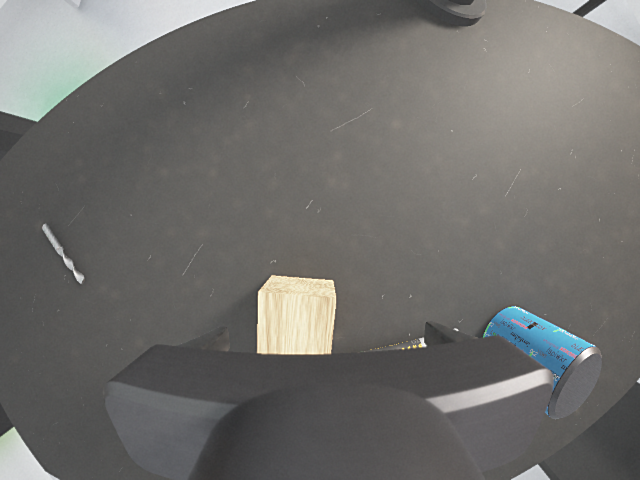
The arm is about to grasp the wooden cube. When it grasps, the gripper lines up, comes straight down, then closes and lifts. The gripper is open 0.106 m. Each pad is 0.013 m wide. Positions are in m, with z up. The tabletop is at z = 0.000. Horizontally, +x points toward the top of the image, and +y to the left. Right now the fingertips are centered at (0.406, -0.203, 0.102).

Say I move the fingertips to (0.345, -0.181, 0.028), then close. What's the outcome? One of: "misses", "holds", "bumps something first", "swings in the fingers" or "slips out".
misses

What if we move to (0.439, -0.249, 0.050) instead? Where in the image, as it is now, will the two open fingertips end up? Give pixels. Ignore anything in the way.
(316, 263) and (459, 257)

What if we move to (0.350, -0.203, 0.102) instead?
(240, 414) and (411, 410)
